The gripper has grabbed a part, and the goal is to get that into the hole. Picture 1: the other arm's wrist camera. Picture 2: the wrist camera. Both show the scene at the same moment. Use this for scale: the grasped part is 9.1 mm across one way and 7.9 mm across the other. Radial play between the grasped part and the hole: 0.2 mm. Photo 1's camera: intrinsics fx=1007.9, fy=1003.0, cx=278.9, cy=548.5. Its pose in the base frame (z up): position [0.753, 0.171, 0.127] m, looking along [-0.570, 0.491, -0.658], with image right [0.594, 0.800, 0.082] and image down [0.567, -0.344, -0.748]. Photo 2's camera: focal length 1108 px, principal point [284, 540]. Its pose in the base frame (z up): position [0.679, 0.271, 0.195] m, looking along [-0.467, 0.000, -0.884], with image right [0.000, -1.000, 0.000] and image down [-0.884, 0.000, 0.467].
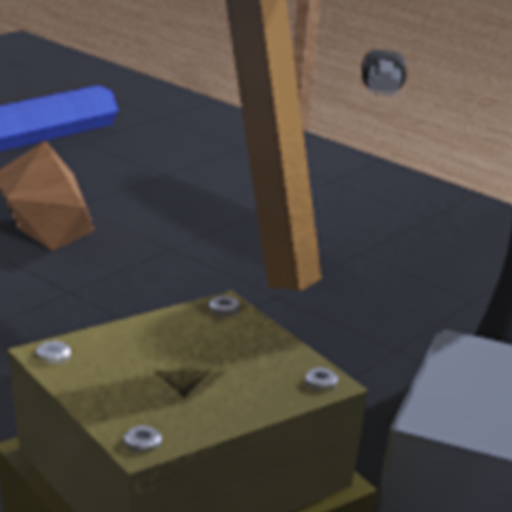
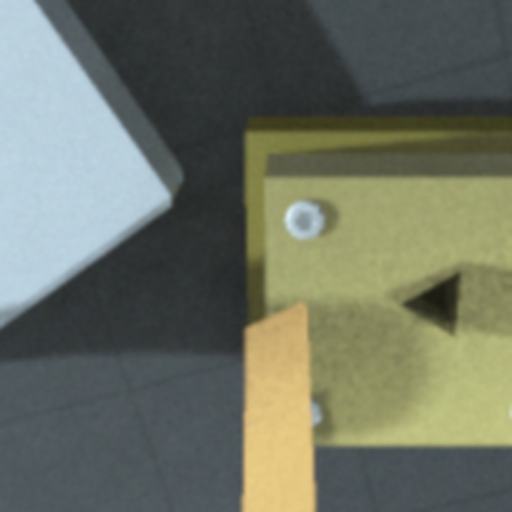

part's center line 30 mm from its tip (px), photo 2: [289, 489]
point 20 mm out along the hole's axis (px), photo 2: [457, 348]
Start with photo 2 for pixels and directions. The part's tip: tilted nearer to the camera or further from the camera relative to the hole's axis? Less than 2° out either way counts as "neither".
nearer
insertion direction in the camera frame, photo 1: [-0.08, 0.75, 0.66]
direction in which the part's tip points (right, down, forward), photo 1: [0.14, 0.90, 0.42]
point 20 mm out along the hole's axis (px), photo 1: [185, 265]
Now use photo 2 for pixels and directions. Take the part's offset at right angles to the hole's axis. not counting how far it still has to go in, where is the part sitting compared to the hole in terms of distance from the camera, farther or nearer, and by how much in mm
nearer, 5.5 mm
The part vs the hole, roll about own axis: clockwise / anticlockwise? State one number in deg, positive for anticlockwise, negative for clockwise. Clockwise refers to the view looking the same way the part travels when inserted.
0
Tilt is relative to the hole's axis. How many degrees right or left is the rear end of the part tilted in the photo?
4° left.
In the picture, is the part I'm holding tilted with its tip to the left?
No
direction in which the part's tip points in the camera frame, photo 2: [-0.01, -0.75, 0.66]
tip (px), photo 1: [296, 285]
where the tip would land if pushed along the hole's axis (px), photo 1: [290, 346]
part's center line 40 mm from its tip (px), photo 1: [259, 16]
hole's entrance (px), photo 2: [438, 304]
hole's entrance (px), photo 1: [182, 379]
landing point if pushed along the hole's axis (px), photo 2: [285, 304]
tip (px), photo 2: [286, 328]
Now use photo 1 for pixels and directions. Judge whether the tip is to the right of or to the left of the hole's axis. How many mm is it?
right, 17.6 mm
